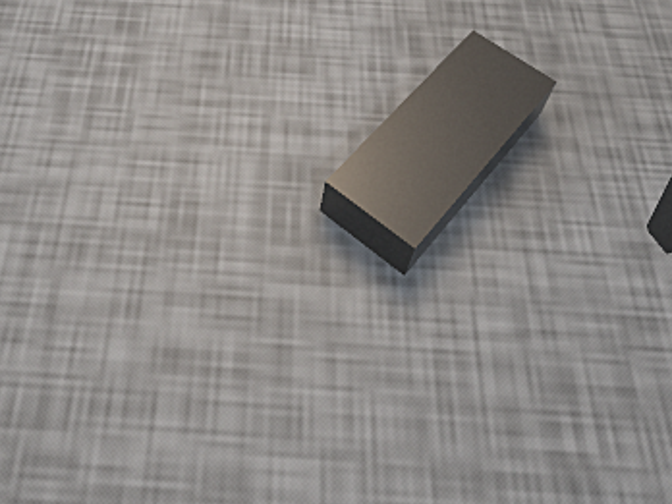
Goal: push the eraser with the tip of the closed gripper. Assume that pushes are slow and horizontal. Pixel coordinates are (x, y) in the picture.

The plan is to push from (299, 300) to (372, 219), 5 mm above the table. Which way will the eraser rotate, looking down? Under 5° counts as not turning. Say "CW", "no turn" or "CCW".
no turn
